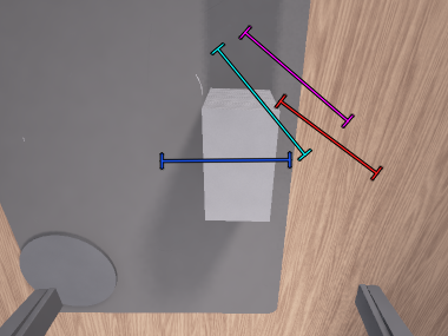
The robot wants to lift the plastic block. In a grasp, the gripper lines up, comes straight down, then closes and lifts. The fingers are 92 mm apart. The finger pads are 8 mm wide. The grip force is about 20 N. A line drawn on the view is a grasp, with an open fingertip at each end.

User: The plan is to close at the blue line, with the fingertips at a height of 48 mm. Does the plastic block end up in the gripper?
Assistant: Yes.
